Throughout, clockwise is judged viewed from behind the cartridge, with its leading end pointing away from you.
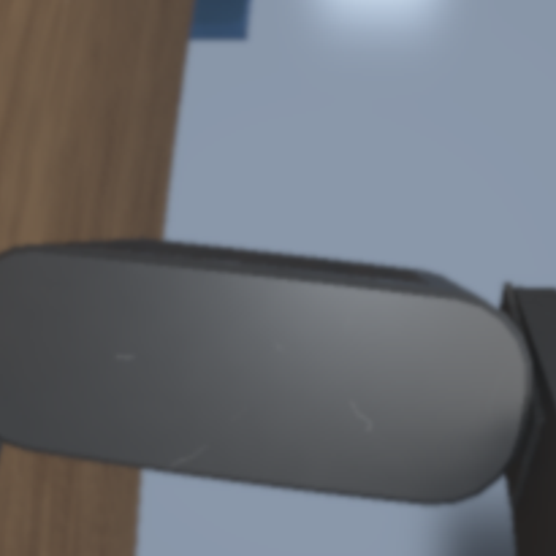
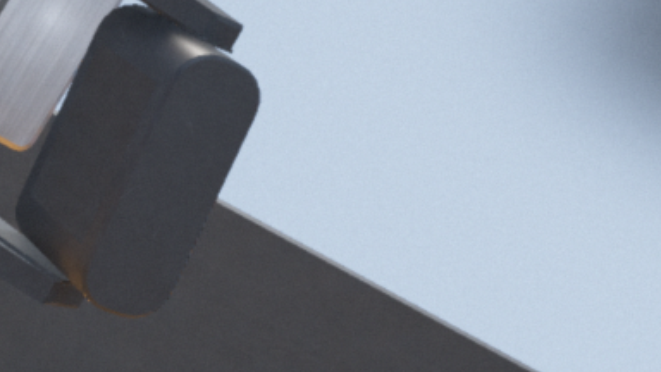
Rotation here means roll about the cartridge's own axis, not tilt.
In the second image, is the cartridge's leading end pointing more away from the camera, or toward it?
Toward

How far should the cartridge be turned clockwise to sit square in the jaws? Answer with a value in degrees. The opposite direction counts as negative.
-5

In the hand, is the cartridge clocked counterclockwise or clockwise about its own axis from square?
Clockwise
